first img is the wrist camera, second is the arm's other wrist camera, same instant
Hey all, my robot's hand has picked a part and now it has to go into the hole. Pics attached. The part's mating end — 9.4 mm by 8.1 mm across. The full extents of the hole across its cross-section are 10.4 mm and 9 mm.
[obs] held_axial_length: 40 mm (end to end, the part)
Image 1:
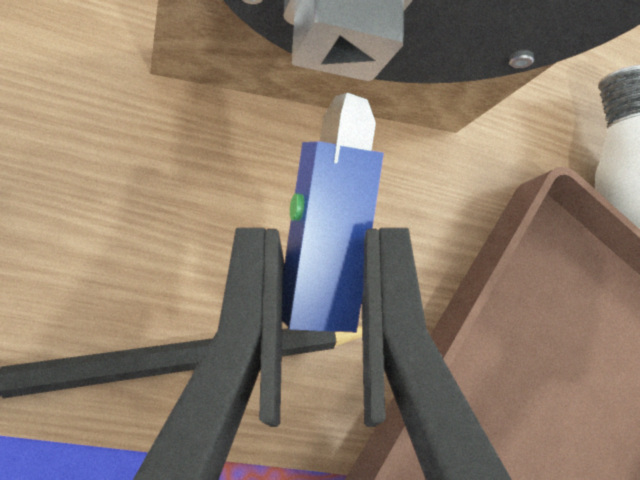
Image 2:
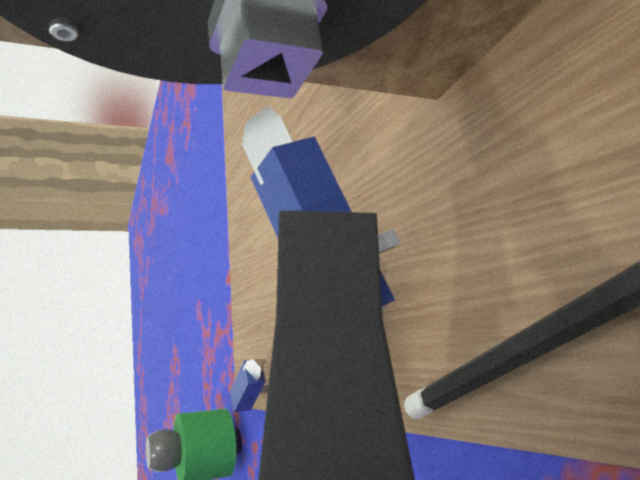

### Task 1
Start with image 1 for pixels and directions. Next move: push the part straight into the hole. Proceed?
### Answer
No. Swing the part's back end 7° to the right and 19° toward the viewer, pivoting on its leading end. Shift the part 1.0 mm to the left and 2.6 mm away from the viewer. Then slide it straight in.
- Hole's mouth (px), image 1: (345, 54)
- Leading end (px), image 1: (349, 96)
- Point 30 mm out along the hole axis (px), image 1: (339, 215)
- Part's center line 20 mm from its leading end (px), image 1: (332, 212)
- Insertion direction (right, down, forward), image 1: [0.04, -0.97, 0.22]
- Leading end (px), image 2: (261, 114)
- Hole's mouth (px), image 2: (271, 71)
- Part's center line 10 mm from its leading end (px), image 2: (284, 163)
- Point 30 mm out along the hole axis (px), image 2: (287, 222)
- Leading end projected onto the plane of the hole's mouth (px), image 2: (257, 69)
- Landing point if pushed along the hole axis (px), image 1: (351, 46)
